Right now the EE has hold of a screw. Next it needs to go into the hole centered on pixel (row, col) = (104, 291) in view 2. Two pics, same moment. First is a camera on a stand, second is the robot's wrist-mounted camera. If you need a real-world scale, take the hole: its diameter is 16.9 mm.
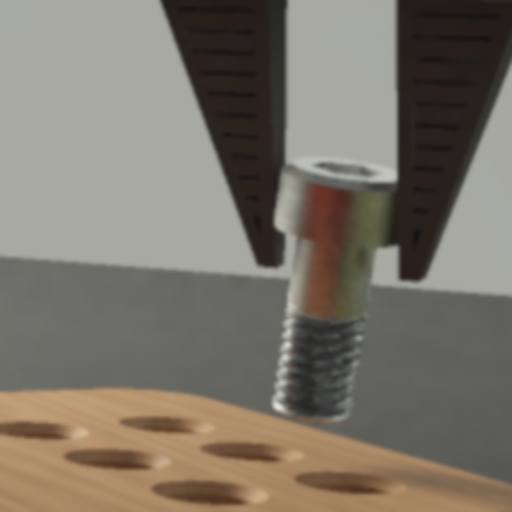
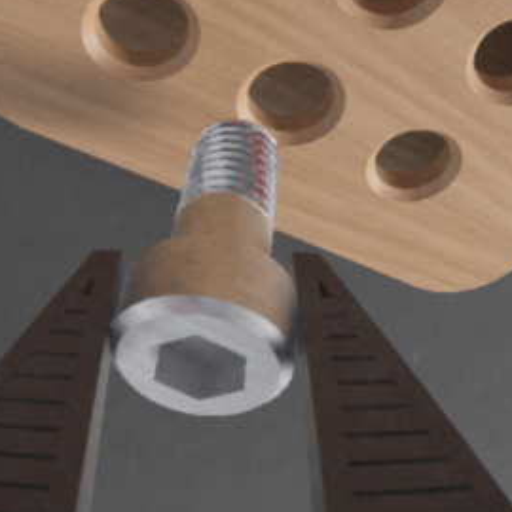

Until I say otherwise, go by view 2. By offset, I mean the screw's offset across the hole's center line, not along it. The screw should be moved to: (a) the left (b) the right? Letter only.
b

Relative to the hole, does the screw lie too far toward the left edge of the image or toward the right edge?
It lies too far toward the left edge.

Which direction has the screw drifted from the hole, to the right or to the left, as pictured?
It has drifted to the left.

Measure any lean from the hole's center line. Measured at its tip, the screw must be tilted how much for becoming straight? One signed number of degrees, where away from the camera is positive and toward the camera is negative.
-7°

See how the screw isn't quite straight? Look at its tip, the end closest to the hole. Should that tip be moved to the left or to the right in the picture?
Left

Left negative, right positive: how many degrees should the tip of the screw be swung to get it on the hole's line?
-6°

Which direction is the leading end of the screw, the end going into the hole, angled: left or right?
right

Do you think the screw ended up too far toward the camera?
No

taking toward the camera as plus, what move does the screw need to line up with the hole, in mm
+3.4 mm

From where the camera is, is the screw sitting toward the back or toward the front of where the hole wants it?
back
